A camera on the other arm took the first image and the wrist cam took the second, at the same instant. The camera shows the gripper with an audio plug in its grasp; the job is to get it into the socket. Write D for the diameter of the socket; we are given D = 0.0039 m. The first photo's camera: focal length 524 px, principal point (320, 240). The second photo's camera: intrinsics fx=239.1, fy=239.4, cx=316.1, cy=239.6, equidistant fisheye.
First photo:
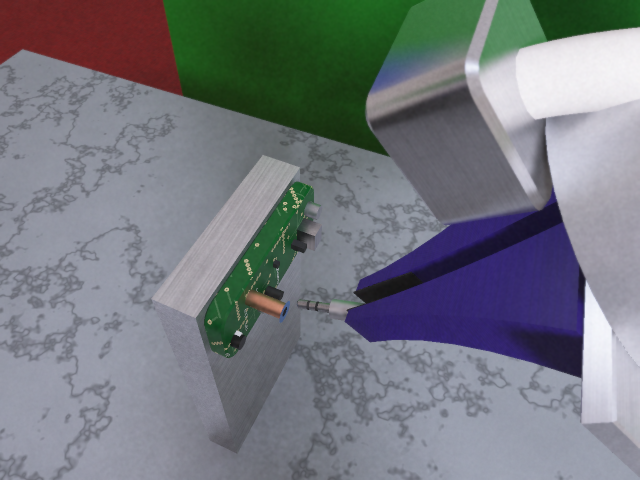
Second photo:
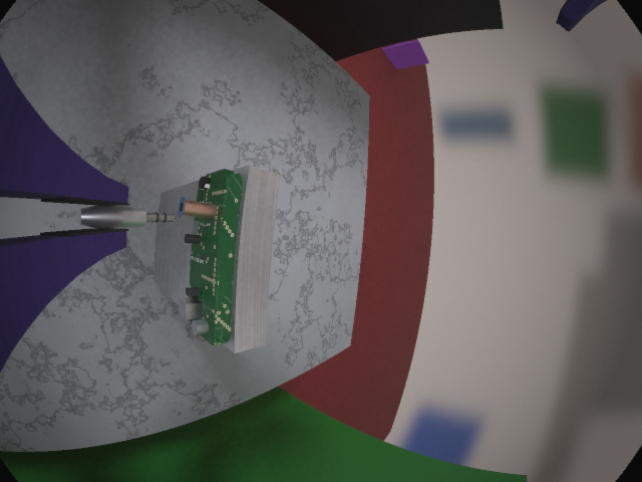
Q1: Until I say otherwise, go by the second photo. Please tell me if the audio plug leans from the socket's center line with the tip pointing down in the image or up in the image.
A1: up
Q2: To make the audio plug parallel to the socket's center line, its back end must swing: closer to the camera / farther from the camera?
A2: farther
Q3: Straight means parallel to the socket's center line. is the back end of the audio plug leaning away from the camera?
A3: no
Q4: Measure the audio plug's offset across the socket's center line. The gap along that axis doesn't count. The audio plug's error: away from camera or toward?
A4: Toward the camera.
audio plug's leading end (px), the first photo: (298, 303)
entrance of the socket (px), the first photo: (284, 311)
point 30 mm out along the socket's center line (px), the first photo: (359, 342)
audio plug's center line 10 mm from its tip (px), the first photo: (322, 307)
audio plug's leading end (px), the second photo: (173, 217)
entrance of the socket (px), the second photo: (181, 207)
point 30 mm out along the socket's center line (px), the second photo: (109, 196)
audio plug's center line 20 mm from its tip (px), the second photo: (127, 217)
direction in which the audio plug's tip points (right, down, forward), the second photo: [0.38, -0.05, 0.92]
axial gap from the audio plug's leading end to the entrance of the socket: 3 mm
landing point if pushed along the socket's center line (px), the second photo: (181, 218)
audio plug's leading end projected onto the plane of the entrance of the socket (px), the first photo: (290, 300)
